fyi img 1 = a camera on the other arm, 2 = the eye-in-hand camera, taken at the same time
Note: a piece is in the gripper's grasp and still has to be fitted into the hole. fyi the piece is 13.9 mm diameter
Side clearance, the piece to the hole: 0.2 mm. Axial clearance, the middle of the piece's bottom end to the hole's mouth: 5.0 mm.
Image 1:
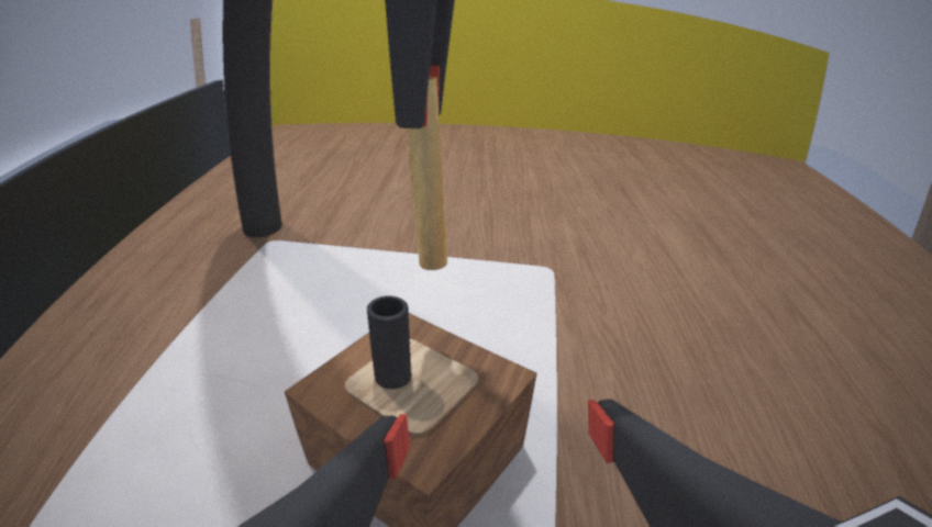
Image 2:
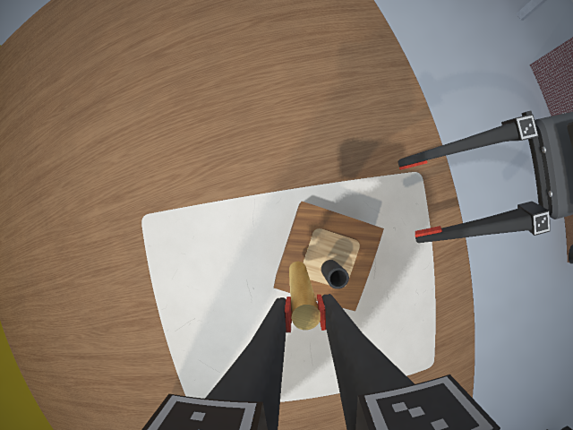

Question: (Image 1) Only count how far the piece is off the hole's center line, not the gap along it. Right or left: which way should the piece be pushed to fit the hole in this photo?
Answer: It should be pushed to the left.
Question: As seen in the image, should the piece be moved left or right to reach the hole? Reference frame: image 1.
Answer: Left
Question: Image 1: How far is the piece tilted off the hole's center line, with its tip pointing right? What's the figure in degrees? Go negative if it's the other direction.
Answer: 4
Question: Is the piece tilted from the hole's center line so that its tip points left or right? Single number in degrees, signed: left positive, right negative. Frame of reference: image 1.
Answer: -4
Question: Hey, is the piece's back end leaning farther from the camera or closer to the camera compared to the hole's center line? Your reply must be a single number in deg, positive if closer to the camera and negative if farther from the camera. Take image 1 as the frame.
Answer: -1
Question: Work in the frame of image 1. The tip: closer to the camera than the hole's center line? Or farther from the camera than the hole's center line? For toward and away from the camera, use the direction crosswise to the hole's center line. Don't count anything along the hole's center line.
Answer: Farther
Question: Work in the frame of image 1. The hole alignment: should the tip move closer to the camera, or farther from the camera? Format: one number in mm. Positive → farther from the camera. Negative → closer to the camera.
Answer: -27.4
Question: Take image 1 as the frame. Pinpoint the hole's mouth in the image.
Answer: x=387, y=306
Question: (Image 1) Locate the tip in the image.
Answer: x=433, y=263
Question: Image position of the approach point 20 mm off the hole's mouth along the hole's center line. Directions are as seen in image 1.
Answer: x=384, y=267
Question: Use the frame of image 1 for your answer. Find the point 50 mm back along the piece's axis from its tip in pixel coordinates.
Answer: x=425, y=163
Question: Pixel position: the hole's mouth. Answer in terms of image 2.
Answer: x=338, y=278
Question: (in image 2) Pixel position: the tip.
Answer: x=297, y=269
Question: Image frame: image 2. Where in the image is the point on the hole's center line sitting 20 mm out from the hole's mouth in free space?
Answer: x=343, y=284
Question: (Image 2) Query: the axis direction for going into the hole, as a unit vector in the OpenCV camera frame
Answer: [0.00, 0.01, 1.00]
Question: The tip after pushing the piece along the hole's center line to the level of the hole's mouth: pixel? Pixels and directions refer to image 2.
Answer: x=297, y=268
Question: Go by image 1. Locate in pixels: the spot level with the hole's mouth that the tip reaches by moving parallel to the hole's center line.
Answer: x=433, y=272
